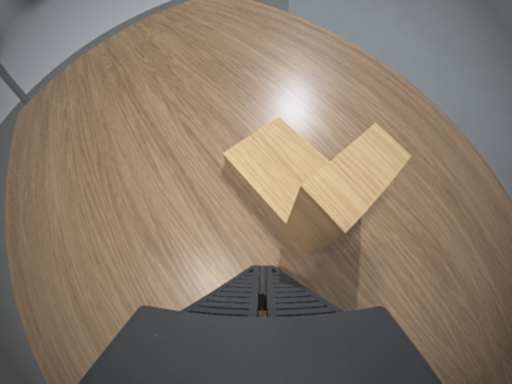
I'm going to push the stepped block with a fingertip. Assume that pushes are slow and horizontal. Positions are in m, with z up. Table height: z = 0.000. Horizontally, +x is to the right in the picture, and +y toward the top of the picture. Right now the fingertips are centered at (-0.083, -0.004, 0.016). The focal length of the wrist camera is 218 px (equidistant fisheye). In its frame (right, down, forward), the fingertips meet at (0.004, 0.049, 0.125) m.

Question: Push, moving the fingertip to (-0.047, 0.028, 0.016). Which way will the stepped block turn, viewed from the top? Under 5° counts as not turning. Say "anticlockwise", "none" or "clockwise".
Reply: anticlockwise
